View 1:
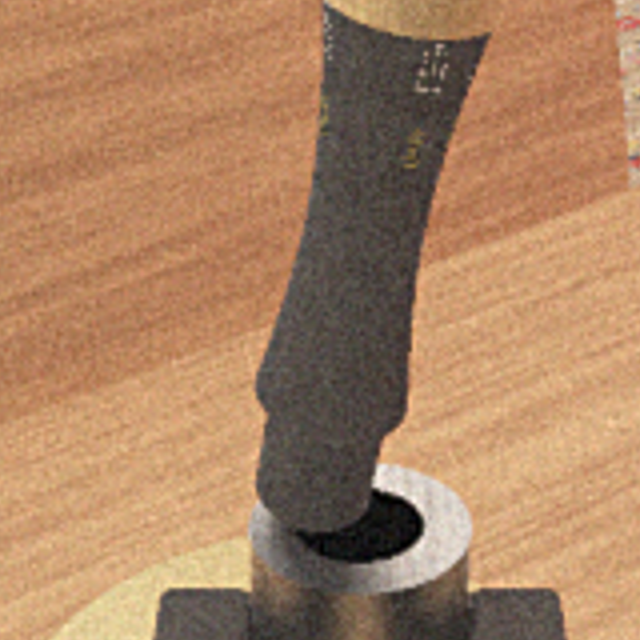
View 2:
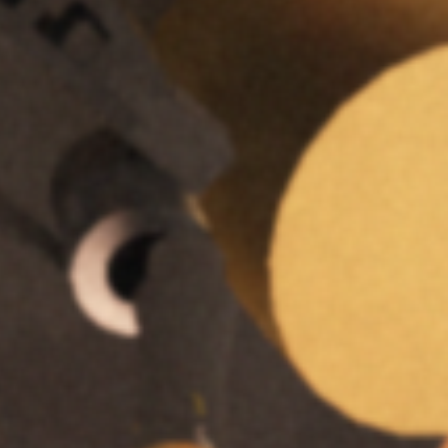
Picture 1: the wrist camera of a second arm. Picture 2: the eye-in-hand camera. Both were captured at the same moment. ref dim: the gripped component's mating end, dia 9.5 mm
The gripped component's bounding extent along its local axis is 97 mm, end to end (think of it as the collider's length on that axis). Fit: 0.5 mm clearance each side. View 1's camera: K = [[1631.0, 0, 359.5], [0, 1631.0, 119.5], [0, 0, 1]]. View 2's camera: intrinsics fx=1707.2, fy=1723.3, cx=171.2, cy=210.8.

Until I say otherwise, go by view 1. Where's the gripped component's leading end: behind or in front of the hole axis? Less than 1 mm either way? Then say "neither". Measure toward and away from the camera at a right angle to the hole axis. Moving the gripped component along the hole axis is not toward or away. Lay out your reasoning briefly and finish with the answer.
View 1: tip at (311,492), hole at (359,524)
View 2: tip at (186,264), hole at (146,270)
Let g be the gap along the axis, d the offset away from view 1's camera, and s the offset to the right in view 1
s ≈ -3.9 mm
In view 1 it looks 2.5 mm out along the axis: 0.82 g + 0.57 d + 0.01 s = 2.5
In view 2 it looks 4.8 mm across the axis (right is positive): 0.49 d - 0.87 s = 4.8
Solving: g = 1.1 mm, d = 2.9 mm
Final answer: behind

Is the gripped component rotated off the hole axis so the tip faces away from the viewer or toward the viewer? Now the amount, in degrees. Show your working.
If it were straight, the gripped component would be seen about 56° from end-on
It's seen about 48° from end-on
Its tail end leans 56 - 48 = 8° toward the viewer, so its tip points away from the viewer
Final answer: away, 8°

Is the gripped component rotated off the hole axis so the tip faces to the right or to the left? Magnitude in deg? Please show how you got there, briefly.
Tip at (311,492)
30 mm back along its center line: (374,181)
If it were straight, that would be at (307,151)
The difference has a component of 66.1 px to the right
At about 13.54 px/mm, that's 66.1 / 13.54 = 4.9 mm
Its tail end leans asin(4.9 / 30) = 9° that way, so its tip points to the left
Final answer: left, 9°
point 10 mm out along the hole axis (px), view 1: (359,415)
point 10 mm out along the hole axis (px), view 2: (161,311)
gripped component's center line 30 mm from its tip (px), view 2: (181,408)
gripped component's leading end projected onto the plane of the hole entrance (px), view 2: (185,260)
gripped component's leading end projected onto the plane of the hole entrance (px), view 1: (311,503)
